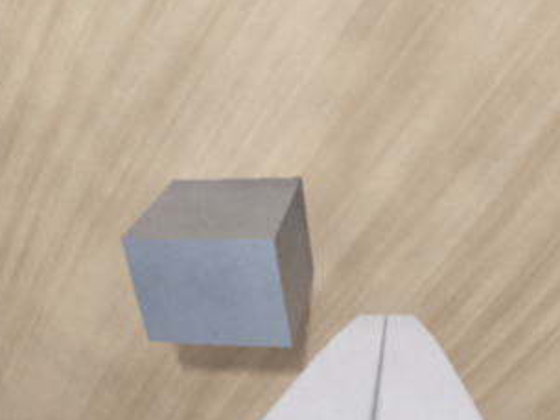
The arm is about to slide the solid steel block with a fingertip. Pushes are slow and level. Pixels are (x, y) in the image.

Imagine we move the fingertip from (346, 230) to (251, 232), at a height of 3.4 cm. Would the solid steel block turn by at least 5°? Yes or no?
Yes
